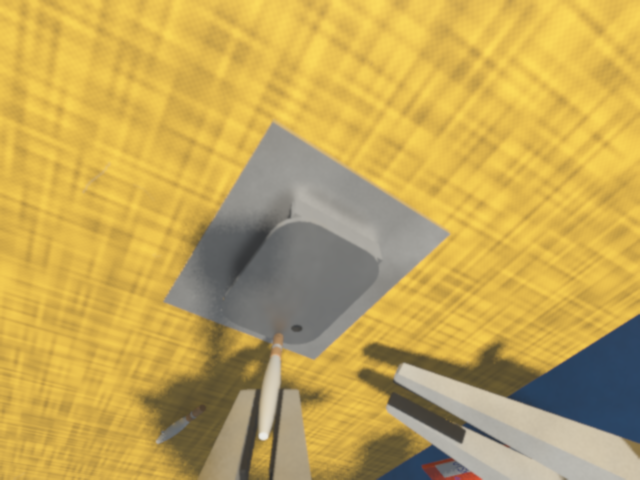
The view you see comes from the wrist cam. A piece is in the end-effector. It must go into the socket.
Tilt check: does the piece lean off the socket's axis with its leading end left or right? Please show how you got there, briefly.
Leading end at [278, 337]
50 mm back along its center line: [267, 411]
If it were straight, that would be at [271, 439]
The difference has a component of 4.8 px left
At about 2.62 px/mm, that's 4.8 / 2.62 = 1.8 mm
Its rear end leans asin(1.8 / 50) = 2° that way, so its leading end points right
Answer: right
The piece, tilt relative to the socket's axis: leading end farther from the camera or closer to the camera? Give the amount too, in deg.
farther, 19°
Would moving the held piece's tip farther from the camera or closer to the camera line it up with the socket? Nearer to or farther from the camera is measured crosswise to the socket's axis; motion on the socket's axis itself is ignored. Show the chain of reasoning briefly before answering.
Leading end at [278, 337], socket at [296, 328]
Gap along the axis ≈ 1.5 mm
Pushed straight in, it lands at [278, 335]
Its miss has a component of 7.1 px farther from the camera
Scale that way ≈ 1.3 px/mm
Offset = 7.1 / 1.3 = 5.5 mm
Answer: closer
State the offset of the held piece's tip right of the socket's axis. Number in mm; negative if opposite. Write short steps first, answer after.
Leading end at [278, 337], socket at [296, 328]
Gap along the axis ≈ 1.5 mm
Pushed straight in, it lands at [278, 335]
Its miss has a component of 17.6 px left
Scale that way ≈ 2.01 px/mm
Offset = 17.6 / 2.01 = 8.8 mm
Answer: -8.8
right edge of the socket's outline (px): [302, 328]
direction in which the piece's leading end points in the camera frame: [-0.02, -0.32, 0.95]
